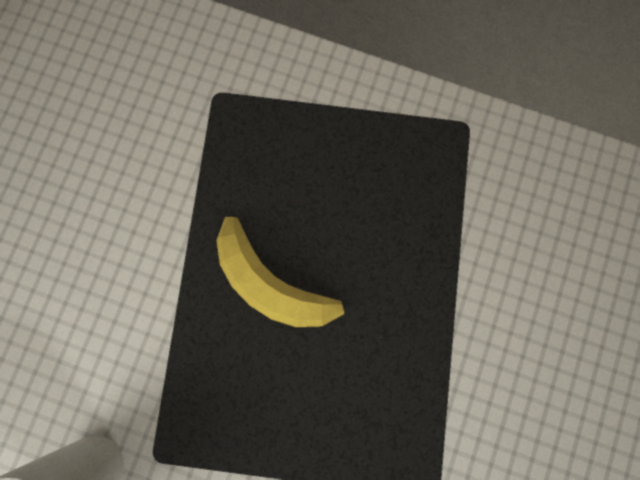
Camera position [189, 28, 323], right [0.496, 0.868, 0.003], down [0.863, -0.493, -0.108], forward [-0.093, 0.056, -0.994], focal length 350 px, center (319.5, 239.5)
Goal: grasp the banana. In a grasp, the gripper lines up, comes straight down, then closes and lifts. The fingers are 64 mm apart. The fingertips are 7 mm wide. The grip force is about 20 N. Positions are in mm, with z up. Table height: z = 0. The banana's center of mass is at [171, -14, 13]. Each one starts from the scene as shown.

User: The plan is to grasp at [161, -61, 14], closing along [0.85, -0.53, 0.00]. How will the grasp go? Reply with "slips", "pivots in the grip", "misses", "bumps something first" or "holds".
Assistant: bumps something first

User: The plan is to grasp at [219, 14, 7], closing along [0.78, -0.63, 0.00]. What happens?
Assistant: It's held firmly, and lifts cleanly.
